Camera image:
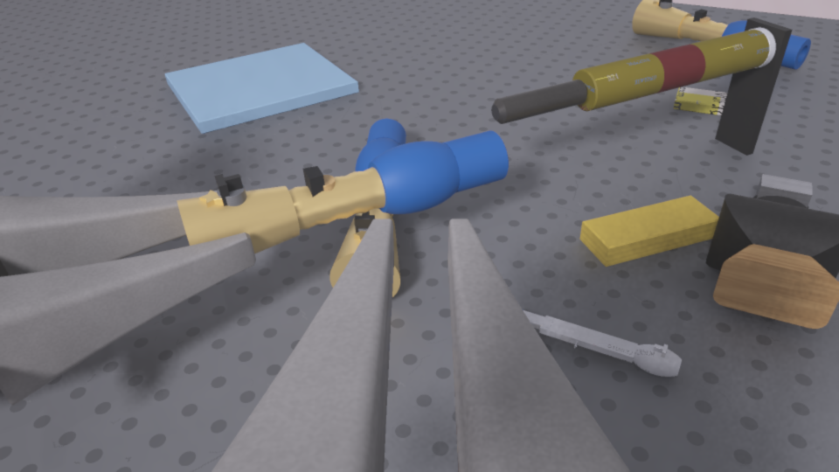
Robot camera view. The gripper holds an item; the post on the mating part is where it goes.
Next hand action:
Move the item 16.1 mm up in the image and 7.5 mm away from the camera. Then slide it straight on.
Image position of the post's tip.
[495, 112]
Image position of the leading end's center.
[495, 155]
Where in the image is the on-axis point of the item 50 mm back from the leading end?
[375, 188]
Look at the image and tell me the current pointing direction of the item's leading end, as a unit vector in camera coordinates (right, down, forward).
[0.91, -0.28, 0.32]
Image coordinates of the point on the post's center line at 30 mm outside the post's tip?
[427, 129]
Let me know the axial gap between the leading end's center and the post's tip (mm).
8.0 mm
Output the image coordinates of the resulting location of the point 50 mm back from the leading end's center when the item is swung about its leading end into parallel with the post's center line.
[375, 188]
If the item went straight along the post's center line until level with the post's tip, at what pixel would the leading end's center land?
[513, 150]
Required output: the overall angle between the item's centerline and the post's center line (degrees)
0 deg
